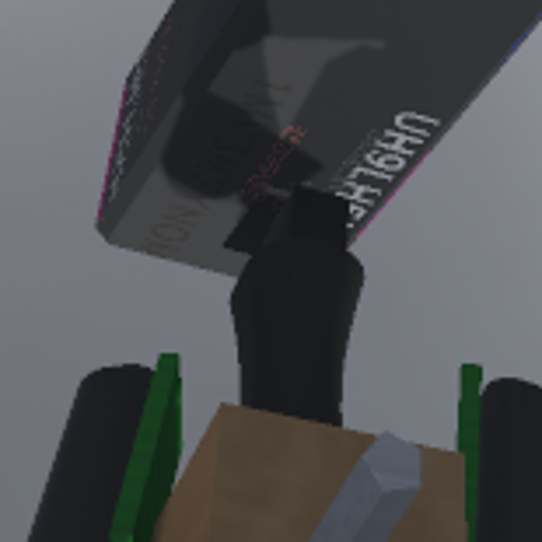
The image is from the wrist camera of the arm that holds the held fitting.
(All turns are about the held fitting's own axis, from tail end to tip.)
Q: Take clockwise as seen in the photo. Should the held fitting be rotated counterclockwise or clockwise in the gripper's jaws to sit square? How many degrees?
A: Counterclockwise, 21.4°

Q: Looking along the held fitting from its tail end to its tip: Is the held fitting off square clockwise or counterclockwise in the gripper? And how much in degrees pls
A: Clockwise, 21.4°

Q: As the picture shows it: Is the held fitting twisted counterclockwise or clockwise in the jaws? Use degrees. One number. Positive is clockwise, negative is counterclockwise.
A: 21.4

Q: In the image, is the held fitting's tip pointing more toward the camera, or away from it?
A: Away

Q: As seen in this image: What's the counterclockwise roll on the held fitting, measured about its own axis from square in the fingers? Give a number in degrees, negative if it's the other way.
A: -21.4
